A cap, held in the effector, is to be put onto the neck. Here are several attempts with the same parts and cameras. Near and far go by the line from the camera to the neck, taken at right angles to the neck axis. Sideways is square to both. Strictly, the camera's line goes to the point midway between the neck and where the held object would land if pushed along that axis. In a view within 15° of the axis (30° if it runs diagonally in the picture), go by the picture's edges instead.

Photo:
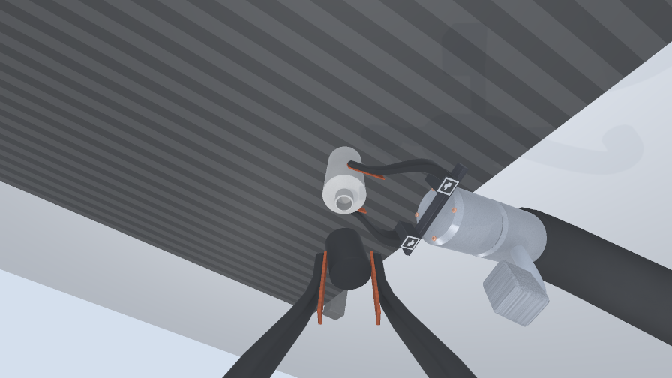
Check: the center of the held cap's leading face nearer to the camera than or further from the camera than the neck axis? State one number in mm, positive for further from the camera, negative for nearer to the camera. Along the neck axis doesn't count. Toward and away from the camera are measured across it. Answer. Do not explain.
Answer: -11

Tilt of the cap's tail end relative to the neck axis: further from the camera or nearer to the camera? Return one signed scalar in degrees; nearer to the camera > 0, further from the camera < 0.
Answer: 0

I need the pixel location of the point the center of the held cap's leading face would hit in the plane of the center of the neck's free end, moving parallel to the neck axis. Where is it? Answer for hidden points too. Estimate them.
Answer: (344, 191)

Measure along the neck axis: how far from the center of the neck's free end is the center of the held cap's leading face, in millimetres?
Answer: 64 mm

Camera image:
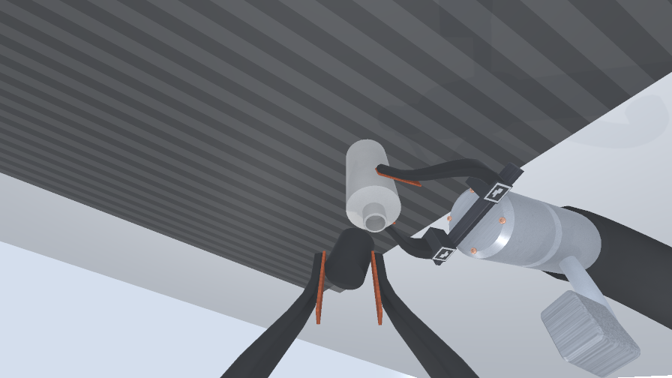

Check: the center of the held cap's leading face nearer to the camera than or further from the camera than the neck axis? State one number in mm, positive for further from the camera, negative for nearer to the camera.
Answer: -5

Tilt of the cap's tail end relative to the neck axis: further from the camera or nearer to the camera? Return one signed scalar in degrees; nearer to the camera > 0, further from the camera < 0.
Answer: 6

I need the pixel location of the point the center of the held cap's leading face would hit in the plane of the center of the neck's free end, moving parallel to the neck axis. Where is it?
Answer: (355, 218)

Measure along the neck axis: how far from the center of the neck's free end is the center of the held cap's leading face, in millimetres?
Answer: 22 mm

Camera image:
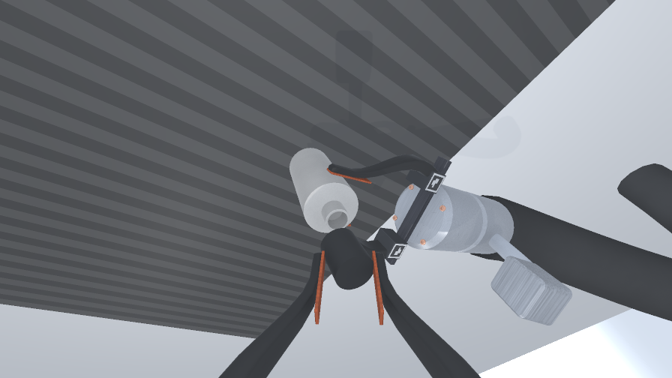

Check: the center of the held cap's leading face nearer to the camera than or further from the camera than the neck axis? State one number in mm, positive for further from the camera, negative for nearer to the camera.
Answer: 2

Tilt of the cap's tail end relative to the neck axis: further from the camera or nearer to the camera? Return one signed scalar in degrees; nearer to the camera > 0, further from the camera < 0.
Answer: -3

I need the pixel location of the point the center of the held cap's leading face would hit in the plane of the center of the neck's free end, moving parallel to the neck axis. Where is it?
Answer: (330, 227)

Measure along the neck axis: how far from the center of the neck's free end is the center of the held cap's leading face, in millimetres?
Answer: 17 mm

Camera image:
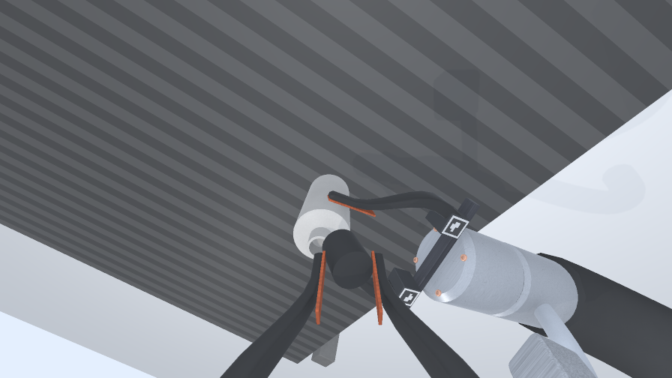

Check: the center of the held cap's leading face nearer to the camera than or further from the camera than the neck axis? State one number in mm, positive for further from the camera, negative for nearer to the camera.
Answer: -7

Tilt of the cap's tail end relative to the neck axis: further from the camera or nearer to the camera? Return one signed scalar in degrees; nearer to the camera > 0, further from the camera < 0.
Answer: 2

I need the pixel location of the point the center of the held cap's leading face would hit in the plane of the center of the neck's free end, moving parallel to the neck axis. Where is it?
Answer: (340, 238)

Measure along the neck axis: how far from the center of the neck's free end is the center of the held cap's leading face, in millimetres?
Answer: 8 mm

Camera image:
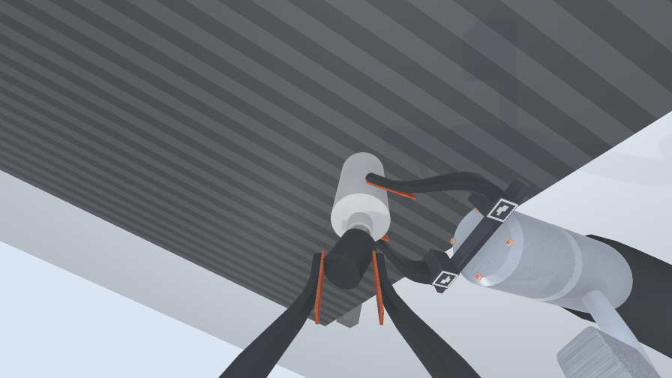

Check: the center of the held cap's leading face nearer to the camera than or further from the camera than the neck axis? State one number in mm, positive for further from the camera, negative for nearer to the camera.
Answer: 2

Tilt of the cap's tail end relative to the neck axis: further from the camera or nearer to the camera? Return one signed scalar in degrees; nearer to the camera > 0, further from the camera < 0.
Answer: 0

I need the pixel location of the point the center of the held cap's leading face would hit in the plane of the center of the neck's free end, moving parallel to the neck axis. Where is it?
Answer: (359, 236)

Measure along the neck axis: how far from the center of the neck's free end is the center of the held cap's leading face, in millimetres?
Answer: 7 mm

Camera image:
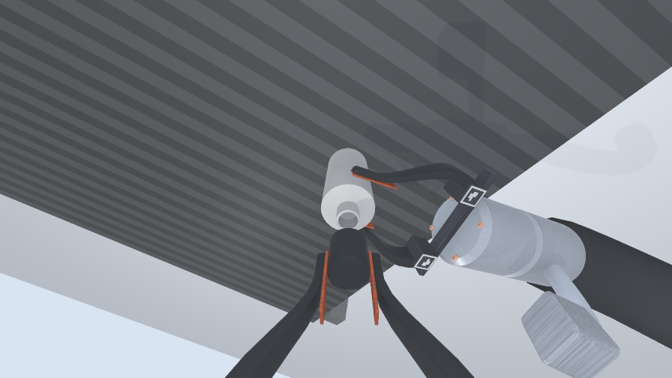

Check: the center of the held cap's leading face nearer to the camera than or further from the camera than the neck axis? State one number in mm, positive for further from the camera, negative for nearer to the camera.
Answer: 0

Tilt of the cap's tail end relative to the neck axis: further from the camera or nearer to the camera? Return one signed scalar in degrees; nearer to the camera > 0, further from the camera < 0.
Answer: 0

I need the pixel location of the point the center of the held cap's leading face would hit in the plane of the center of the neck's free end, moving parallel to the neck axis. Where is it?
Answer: (348, 220)

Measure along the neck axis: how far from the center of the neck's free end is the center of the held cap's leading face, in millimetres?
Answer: 22 mm

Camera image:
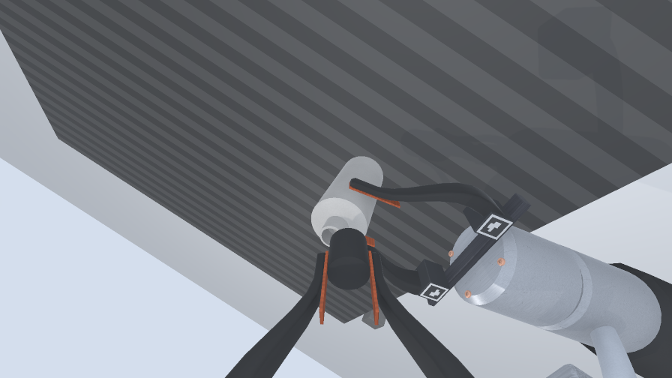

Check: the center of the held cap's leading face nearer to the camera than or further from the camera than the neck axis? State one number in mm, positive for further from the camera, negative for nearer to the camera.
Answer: -6

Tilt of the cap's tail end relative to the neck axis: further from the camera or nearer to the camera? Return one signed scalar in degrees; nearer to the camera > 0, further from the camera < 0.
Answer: 5

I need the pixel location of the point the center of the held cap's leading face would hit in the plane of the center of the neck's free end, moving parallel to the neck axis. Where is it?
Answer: (350, 236)

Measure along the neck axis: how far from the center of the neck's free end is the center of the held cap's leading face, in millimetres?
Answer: 6 mm

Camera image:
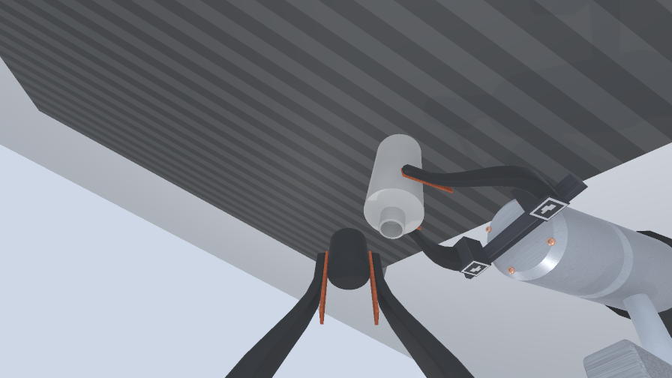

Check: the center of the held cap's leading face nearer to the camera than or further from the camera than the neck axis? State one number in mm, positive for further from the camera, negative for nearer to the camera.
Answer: 3

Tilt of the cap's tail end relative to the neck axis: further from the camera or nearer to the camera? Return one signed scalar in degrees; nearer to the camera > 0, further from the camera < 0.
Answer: 10

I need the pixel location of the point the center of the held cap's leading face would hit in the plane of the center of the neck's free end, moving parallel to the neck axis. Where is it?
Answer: (353, 225)

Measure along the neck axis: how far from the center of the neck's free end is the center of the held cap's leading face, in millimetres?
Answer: 14 mm
